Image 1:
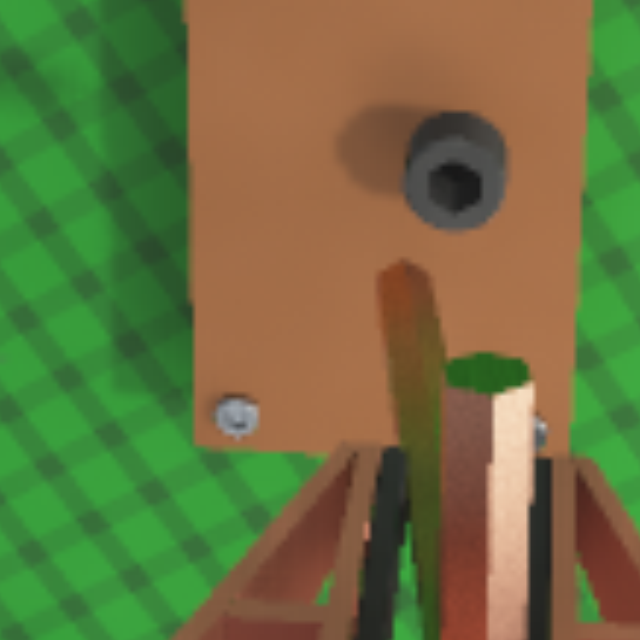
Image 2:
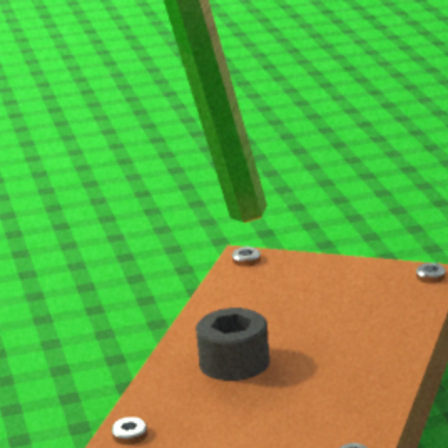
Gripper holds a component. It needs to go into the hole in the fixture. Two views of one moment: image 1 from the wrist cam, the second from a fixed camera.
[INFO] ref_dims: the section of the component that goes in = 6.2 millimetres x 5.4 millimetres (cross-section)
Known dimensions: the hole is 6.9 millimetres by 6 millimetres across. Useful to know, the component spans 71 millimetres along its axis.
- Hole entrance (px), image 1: (454, 187)
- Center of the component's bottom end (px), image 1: (402, 286)
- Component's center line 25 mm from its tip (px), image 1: (423, 402)
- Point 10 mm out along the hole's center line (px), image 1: (449, 232)
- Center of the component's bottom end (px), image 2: (249, 213)
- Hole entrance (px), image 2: (231, 323)
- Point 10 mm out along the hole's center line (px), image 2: (226, 269)
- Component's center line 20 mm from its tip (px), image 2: (215, 99)
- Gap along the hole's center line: 19.7 mm
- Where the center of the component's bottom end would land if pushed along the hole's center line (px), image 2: (257, 323)
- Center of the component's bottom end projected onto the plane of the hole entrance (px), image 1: (417, 192)
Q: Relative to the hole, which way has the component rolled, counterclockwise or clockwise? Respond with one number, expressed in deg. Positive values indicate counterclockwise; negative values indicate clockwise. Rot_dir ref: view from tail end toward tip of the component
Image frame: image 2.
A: 0
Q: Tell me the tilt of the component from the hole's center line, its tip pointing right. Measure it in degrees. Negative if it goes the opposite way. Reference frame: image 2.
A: 11
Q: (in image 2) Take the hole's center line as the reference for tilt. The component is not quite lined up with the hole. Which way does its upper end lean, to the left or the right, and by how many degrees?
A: To the left, 11°
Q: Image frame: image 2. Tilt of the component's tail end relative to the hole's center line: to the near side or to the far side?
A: Near side
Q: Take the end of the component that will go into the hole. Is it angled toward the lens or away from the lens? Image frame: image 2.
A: Away from the lens
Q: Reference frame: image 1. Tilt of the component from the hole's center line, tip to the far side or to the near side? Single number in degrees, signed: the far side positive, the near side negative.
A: 9
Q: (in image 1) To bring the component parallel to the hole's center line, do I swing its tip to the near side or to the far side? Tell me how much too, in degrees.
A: 9° to the near side
